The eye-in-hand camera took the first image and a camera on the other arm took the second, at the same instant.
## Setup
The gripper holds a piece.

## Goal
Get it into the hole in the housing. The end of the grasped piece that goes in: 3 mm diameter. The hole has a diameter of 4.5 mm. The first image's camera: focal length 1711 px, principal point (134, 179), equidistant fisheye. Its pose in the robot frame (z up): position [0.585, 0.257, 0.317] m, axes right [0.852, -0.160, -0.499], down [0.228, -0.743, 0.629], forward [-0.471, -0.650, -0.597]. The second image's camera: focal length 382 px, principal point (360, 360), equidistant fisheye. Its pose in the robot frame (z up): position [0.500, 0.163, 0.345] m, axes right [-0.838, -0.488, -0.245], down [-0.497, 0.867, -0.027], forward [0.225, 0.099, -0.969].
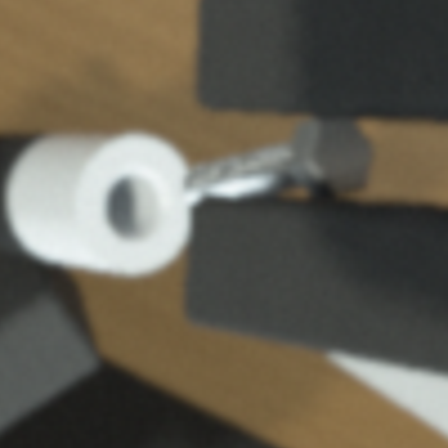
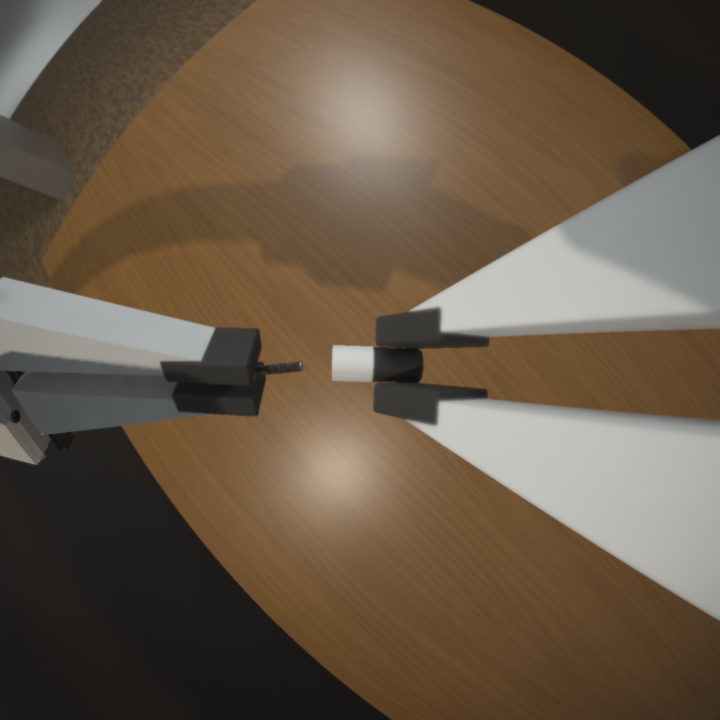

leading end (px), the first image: (199, 189)
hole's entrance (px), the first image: (136, 204)
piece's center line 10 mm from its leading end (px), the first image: (286, 167)
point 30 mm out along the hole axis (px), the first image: (404, 233)
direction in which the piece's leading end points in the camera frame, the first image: [-0.50, 0.13, 0.86]
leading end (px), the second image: (301, 366)
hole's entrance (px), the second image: (332, 363)
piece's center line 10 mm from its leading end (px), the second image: (267, 369)
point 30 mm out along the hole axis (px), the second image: (224, 359)
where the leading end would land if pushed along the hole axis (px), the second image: (332, 367)
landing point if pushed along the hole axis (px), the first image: (136, 183)

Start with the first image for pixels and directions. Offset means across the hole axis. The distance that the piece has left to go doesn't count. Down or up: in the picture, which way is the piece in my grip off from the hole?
up

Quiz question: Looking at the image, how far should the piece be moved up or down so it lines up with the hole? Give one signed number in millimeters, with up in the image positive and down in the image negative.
-1 mm

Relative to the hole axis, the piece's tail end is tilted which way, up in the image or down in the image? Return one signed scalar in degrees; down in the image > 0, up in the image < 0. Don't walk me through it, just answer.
-10.0

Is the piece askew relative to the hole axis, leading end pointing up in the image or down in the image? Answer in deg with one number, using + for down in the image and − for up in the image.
10.0
